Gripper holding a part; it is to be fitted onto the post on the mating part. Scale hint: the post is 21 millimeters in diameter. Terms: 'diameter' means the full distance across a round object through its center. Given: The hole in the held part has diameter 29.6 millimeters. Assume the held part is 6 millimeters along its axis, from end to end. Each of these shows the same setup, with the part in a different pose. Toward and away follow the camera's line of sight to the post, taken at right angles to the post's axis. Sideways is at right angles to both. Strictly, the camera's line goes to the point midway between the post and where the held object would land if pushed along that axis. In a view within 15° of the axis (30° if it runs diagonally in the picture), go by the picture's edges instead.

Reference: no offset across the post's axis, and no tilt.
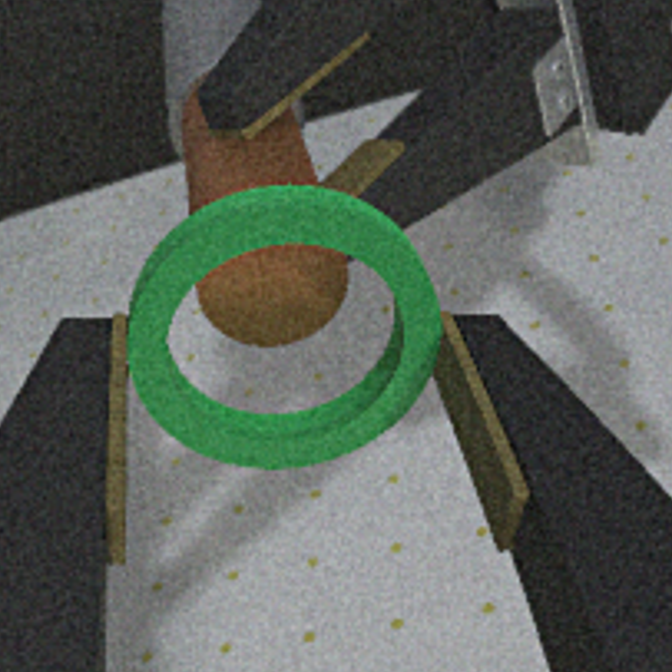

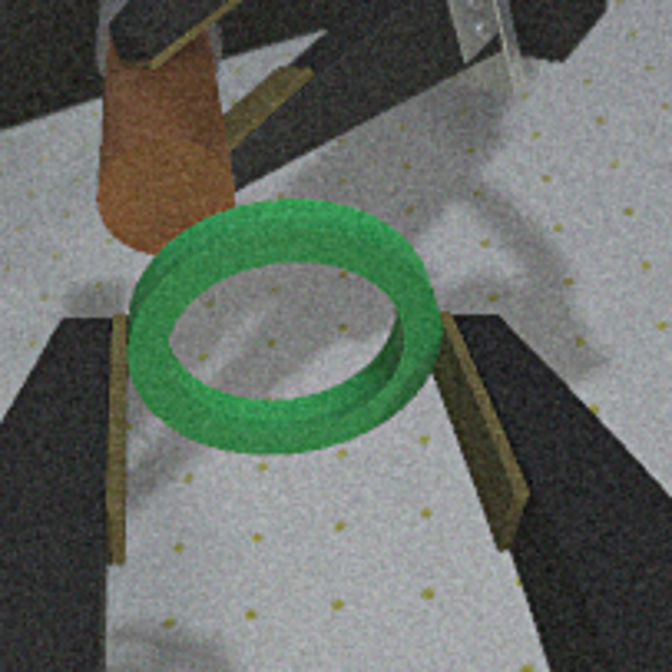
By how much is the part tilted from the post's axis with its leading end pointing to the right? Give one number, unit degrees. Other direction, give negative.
1
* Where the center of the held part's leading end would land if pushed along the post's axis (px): x=258, y=196
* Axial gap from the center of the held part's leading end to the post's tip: 30.9 mm

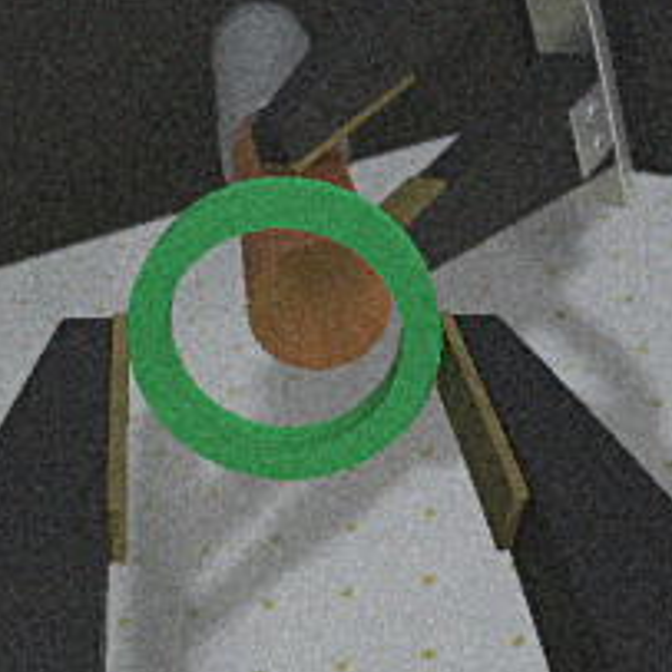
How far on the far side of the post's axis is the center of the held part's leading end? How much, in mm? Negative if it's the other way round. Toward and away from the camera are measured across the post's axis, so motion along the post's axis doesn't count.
-7.3
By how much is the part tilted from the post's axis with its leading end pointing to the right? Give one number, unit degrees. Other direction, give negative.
7
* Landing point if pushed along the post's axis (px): x=277, y=271
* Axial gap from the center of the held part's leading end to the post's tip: 14.5 mm

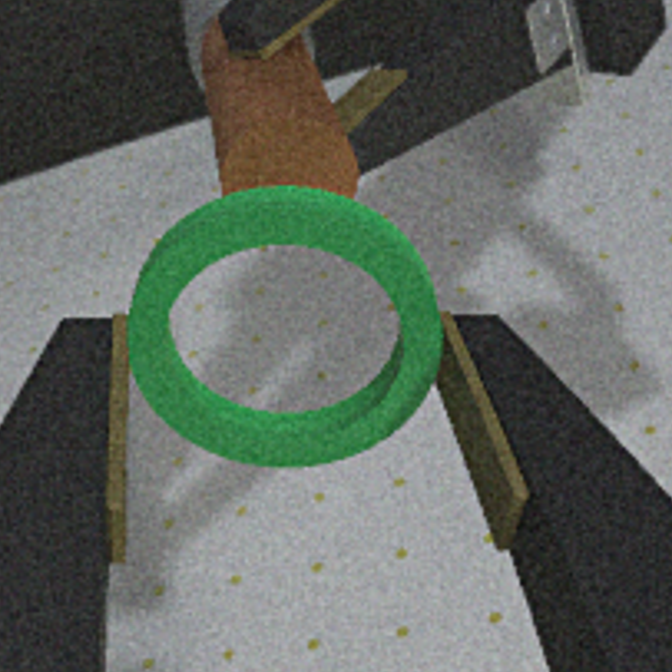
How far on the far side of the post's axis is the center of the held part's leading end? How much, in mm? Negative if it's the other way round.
4.0
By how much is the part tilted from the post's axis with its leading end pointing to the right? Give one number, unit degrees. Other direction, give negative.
7
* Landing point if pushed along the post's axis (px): x=261, y=211
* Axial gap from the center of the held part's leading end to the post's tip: 30.0 mm

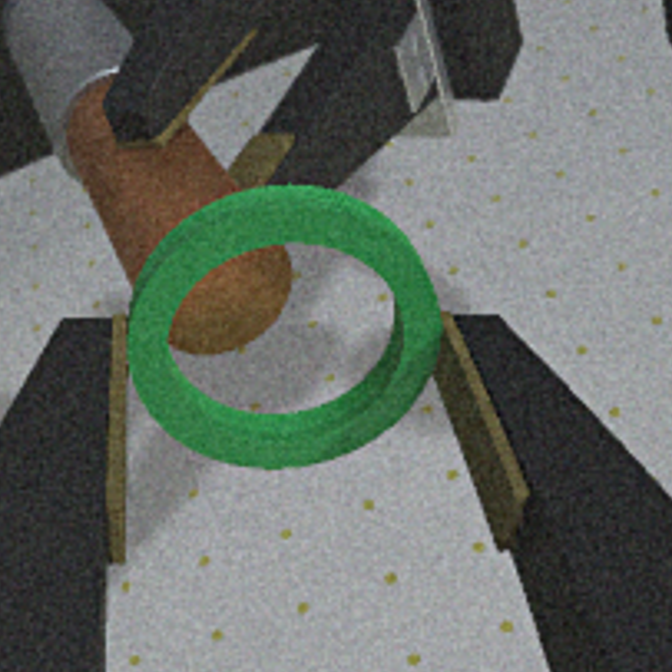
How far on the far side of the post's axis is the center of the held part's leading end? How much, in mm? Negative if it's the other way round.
2.7
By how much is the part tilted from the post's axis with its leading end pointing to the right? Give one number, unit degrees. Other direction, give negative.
12
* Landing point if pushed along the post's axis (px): x=256, y=285
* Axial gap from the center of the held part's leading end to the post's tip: 9.6 mm

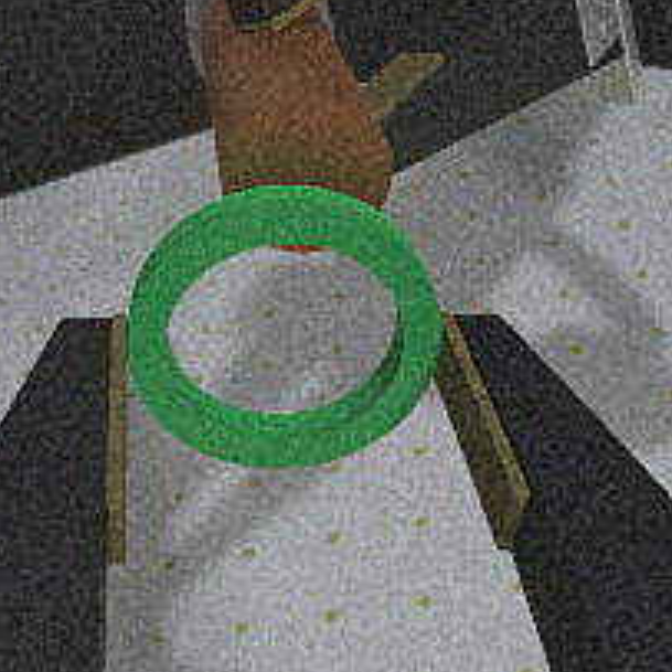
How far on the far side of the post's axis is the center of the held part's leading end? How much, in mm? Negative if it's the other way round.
18.3
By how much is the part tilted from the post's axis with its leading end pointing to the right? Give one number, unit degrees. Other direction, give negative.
2
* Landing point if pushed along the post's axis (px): x=280, y=314
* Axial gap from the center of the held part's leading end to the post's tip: 2.0 mm

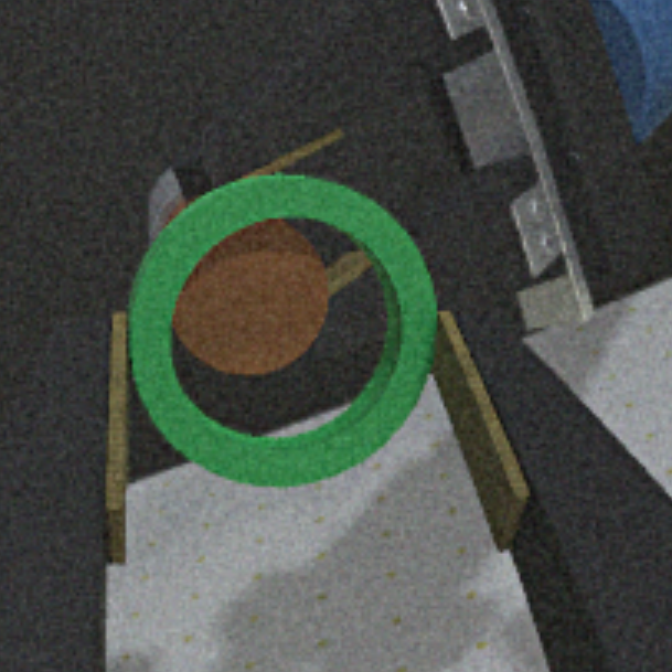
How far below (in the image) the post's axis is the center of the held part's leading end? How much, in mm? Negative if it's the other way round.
3.7
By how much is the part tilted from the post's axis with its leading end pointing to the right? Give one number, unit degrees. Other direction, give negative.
-6
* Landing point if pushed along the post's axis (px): x=276, y=324
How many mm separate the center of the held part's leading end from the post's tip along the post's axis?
Can't tell exactly when looking along the axis: about 0 to 7 mm. A look from the side would help.

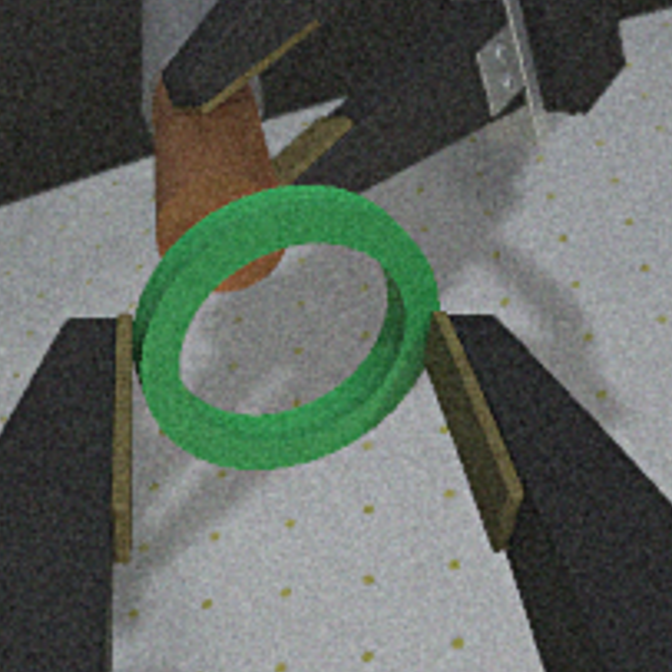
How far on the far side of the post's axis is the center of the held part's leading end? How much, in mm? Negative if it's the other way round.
-4.1
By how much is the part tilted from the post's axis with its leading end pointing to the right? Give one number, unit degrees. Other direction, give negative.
-12
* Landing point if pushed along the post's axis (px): x=256, y=206
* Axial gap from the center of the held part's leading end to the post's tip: 32.8 mm
